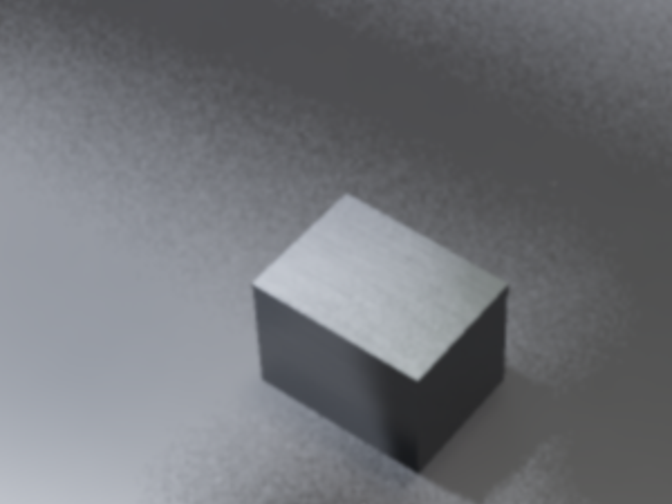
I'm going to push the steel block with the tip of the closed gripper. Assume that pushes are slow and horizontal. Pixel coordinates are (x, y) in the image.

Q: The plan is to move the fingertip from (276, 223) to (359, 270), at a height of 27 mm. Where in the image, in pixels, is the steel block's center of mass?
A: (382, 332)

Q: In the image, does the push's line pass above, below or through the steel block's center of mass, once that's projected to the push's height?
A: Above it

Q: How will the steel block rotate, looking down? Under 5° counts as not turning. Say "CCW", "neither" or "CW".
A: CW
